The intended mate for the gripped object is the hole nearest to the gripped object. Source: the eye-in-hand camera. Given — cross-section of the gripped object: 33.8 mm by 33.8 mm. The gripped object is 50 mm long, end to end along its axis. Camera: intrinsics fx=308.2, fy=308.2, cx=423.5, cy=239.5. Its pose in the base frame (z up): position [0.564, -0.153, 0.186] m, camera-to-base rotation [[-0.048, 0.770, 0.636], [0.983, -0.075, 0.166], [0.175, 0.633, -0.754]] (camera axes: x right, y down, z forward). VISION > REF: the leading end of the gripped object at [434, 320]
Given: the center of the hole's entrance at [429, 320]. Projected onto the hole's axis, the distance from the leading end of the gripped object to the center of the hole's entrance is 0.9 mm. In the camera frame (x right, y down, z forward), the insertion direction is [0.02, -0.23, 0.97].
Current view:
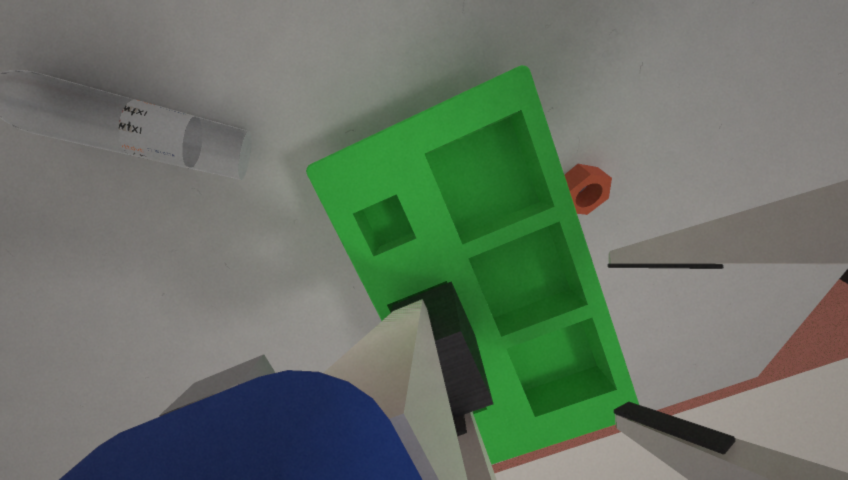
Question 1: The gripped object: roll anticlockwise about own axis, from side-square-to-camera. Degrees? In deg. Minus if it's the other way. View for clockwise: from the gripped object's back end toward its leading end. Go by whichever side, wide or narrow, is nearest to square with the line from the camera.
22
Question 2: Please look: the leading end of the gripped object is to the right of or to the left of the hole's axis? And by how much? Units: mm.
right, 2.8 mm
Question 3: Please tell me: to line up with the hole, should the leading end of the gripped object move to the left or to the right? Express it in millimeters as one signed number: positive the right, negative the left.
-2.8
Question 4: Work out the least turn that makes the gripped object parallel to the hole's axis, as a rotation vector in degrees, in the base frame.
[0, 0, 0]
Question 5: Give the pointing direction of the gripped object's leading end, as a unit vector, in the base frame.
[0.44, 0.20, -0.88]
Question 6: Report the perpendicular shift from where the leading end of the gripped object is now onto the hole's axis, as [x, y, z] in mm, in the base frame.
[0.8, -2.7, -0.2]
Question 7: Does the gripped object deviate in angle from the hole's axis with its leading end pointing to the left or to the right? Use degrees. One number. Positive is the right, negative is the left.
0
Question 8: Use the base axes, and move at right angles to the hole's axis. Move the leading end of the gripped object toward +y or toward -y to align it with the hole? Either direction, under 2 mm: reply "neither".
-y
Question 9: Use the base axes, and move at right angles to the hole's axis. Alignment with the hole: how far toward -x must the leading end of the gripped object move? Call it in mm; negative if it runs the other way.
-0.8
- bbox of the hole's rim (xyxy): [386, 280, 471, 357]
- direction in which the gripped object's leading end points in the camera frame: [0.02, -0.23, 0.97]
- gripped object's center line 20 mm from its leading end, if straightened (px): [435, 340]
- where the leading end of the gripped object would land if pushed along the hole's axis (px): [434, 319]
